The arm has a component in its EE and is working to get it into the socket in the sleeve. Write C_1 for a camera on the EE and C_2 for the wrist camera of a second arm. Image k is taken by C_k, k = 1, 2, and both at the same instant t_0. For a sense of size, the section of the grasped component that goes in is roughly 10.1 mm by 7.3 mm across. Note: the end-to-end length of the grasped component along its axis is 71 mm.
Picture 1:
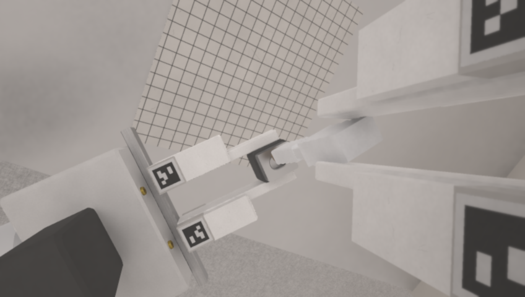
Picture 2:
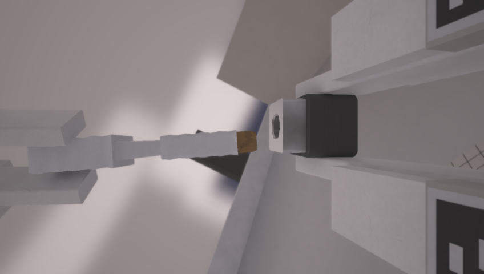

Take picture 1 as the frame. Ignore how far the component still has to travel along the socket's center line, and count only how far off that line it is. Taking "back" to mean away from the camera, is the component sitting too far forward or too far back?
too far forward
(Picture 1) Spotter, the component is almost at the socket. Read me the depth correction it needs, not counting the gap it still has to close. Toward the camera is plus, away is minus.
-2.8 mm
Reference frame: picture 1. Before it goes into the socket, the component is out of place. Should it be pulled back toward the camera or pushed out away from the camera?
Pushed out
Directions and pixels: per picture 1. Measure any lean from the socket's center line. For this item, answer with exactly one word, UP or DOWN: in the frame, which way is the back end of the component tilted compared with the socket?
UP
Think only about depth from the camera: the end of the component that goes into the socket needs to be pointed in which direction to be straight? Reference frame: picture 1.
Away from the camera
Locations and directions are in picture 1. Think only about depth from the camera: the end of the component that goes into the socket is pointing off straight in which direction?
Toward the camera
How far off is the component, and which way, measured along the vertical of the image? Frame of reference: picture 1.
4.2 mm toward the top
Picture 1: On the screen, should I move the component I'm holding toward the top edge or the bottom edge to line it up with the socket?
bottom
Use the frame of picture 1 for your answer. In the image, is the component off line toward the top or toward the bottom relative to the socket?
Toward the top
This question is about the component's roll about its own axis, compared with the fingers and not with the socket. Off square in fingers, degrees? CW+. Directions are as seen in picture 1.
-28.8°
